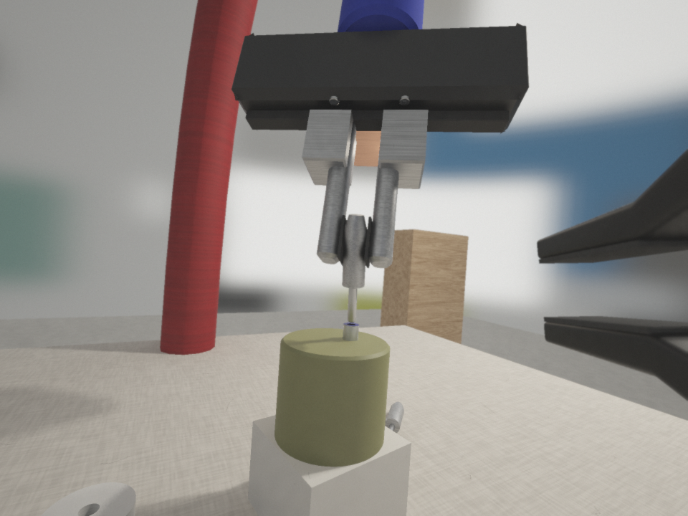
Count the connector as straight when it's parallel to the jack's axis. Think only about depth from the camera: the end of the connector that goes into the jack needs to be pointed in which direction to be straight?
Toward the camera
